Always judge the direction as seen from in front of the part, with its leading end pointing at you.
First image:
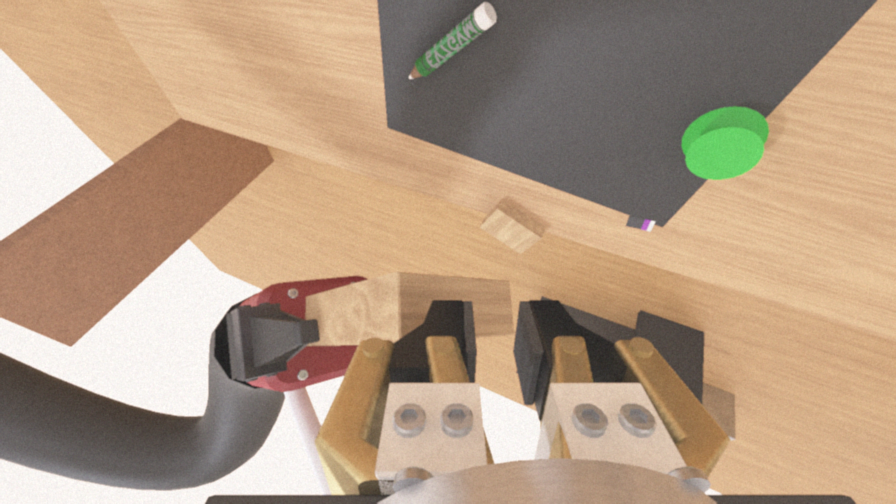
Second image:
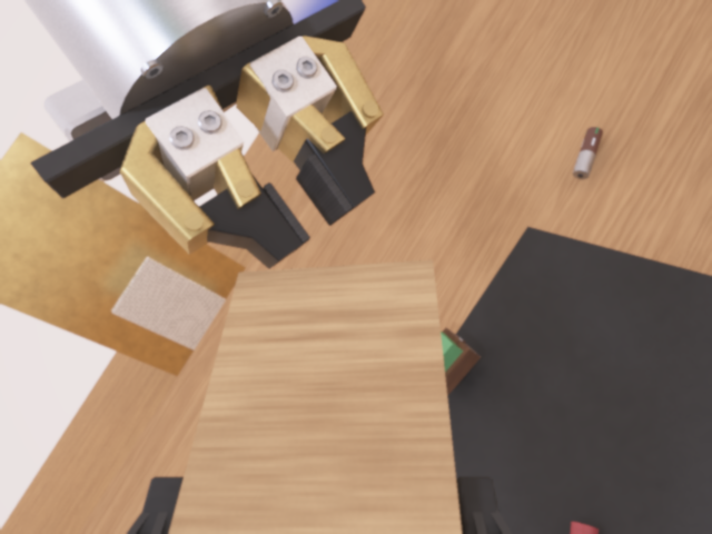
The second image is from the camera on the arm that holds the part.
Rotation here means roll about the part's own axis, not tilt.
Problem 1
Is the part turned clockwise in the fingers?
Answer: yes
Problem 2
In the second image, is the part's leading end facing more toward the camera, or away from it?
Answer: away
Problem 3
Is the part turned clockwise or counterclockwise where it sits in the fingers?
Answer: clockwise
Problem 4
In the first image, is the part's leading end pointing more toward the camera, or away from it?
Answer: toward
